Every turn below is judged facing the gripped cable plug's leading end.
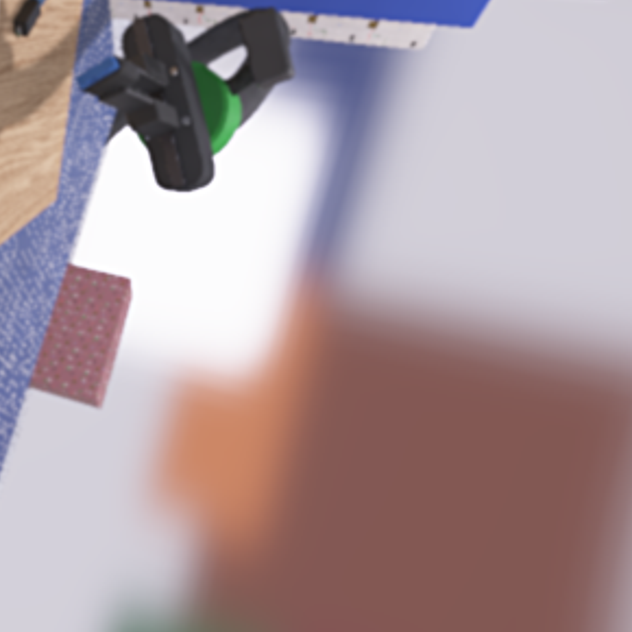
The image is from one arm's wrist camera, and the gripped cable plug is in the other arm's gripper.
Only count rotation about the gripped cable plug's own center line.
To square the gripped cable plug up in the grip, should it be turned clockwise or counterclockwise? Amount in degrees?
8 degrees clockwise
